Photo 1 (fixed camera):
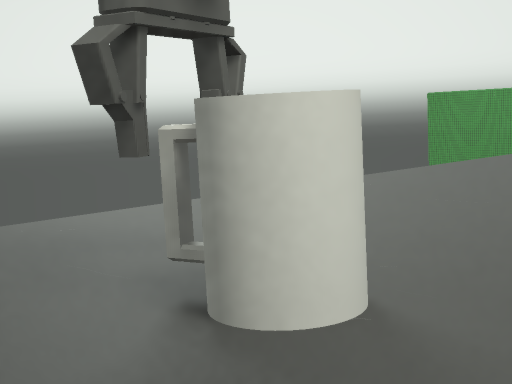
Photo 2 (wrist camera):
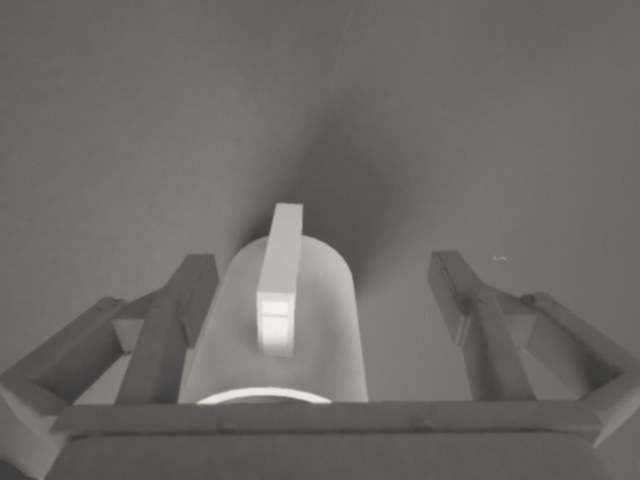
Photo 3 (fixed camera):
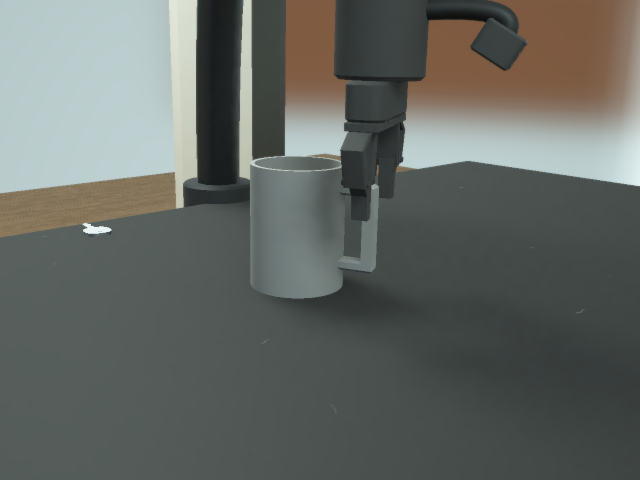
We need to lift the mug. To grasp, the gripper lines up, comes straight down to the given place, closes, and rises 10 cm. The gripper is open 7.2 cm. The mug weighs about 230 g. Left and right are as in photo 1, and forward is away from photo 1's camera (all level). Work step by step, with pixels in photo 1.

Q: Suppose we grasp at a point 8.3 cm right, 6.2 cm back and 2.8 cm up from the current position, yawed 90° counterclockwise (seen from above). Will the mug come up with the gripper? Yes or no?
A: Open fingertips: (273, 89) and (431, 78)
Their height above the table: 10.2 cm
Way in: clear.
Between the pads: nothing. They close 0.2 cm short of it.
Answer: No
